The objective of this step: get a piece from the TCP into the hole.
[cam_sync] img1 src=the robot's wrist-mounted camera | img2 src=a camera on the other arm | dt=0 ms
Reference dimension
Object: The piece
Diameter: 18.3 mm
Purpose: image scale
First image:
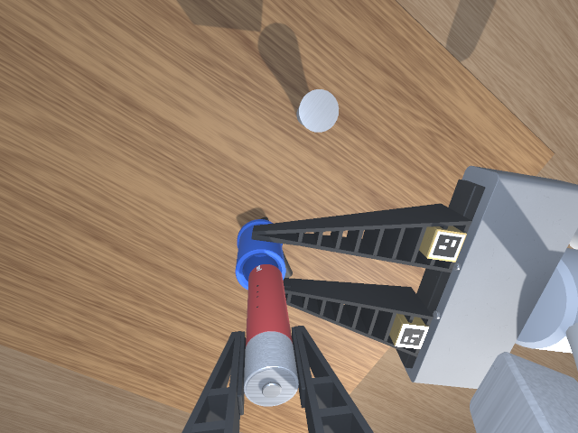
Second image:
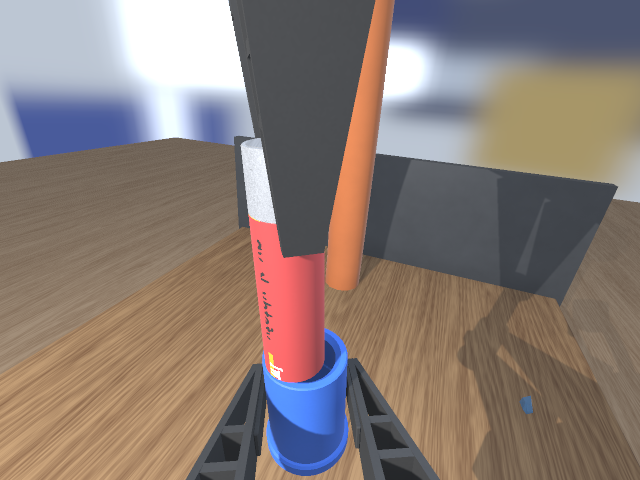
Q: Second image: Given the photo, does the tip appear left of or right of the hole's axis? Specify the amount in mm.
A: 3.2 mm left
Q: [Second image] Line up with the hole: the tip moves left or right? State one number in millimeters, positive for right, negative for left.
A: 3.2
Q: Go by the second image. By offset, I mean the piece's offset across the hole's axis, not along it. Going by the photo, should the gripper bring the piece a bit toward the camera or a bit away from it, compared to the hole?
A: A bit away from the camera, 2.9 mm.
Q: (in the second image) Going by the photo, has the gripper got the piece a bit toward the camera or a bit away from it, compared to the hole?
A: A bit toward the camera, 2.9 mm.
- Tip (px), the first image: (265, 278)
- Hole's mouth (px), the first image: (260, 272)
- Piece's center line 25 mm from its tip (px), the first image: (267, 308)
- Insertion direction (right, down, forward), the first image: [-0.11, -0.35, 0.93]
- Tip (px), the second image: (295, 358)
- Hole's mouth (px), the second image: (305, 353)
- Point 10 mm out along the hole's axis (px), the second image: (304, 329)
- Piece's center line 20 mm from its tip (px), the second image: (292, 306)
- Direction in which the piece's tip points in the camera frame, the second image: [0.00, 0.90, 0.44]
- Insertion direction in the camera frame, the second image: [0.00, 0.90, 0.44]
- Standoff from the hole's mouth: 1.0 mm
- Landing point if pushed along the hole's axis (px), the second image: (295, 360)
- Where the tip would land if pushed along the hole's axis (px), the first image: (265, 277)
